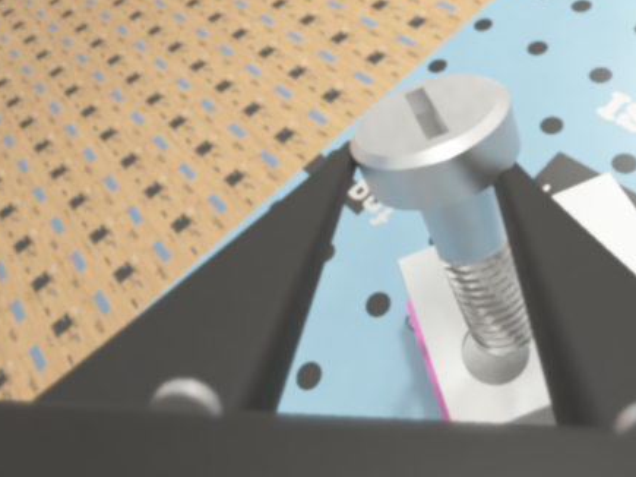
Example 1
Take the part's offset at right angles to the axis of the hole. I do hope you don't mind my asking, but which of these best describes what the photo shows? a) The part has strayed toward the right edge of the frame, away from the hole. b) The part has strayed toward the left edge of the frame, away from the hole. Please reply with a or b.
a
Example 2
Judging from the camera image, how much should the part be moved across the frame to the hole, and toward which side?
5 mm toward the left
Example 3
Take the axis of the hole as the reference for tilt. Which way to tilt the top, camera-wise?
Toward the camera.
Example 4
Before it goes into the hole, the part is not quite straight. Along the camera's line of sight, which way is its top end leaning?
Away from the camera
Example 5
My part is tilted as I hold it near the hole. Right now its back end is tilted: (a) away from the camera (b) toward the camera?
a
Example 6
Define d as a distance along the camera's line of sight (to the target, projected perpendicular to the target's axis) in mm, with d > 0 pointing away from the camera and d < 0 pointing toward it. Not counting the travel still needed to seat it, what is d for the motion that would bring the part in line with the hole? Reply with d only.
1
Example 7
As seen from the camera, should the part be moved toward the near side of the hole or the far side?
far
